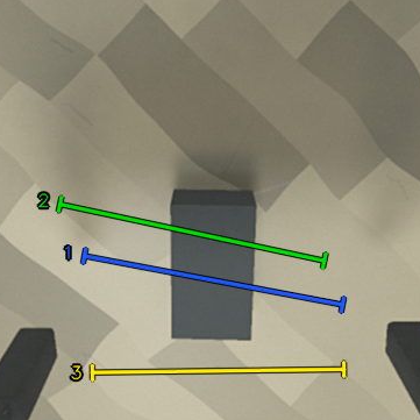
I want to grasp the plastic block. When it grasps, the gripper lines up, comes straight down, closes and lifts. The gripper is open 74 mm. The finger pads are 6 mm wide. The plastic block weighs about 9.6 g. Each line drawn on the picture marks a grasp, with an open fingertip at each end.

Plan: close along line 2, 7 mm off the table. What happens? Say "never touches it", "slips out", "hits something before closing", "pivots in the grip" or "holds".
holds
